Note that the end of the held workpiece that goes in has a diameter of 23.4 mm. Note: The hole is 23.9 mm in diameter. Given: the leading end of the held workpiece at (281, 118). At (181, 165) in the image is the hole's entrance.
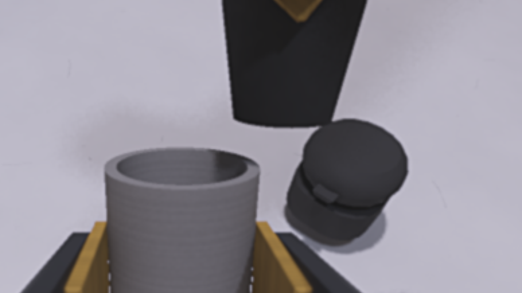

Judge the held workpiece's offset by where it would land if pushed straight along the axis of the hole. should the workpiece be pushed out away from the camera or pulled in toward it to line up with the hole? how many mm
pulled in toward the camera, 5.6 mm

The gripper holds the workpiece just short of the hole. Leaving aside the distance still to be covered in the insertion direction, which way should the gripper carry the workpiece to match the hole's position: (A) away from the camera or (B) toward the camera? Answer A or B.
B

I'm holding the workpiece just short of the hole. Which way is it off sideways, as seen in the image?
Right.

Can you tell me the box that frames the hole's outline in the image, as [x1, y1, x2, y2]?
[116, 149, 247, 185]

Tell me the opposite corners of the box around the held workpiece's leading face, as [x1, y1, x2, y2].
[232, 110, 331, 128]

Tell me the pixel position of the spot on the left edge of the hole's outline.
(117, 163)

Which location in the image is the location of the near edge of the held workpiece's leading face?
(285, 128)

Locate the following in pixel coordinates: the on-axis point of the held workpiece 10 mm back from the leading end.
(287, 59)

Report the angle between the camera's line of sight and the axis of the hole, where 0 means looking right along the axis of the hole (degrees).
75

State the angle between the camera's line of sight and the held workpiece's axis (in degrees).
80

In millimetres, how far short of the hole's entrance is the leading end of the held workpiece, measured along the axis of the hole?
7.7 mm

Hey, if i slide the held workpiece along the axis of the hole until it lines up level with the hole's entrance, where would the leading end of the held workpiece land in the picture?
(277, 160)
